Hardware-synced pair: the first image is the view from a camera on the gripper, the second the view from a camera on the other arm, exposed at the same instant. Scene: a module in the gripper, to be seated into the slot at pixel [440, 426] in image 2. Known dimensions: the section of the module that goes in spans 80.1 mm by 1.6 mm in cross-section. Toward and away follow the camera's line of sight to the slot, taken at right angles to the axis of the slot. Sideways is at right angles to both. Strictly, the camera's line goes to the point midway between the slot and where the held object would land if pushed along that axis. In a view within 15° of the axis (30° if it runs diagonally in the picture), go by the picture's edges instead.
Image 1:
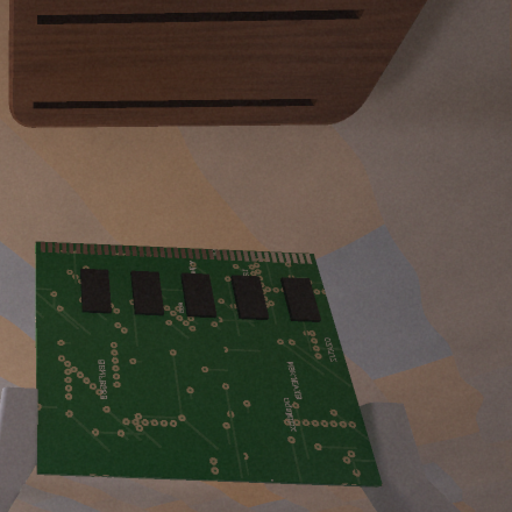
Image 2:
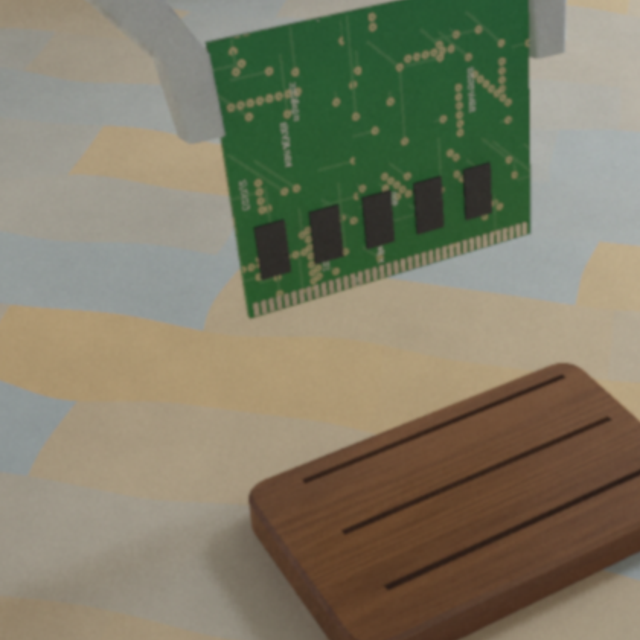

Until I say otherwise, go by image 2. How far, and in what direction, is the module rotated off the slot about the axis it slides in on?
3.2 degrees clockwise

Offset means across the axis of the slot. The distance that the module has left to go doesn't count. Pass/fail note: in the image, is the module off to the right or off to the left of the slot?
Off to the left

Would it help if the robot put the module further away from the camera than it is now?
No

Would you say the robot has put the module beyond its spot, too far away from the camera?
Yes

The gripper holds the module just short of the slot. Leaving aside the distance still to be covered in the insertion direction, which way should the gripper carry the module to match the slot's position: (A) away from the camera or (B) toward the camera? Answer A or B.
B

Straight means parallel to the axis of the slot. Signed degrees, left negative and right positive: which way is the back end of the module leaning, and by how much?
-3.5°

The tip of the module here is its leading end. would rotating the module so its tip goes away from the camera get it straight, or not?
yes
